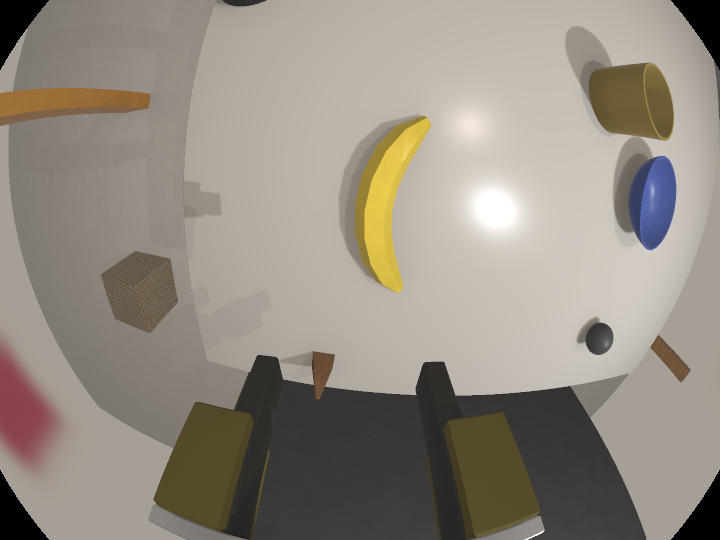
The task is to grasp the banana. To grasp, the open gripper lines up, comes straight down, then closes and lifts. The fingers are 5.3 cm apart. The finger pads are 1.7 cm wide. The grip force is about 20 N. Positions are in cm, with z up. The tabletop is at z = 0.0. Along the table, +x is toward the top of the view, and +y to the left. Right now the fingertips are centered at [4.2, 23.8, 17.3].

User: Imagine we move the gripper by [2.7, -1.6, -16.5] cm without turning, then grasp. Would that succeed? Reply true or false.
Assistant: true

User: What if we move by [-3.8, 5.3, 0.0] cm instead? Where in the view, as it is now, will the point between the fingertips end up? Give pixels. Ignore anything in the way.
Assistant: [248, 414]

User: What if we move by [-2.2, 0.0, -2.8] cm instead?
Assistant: [352, 361]
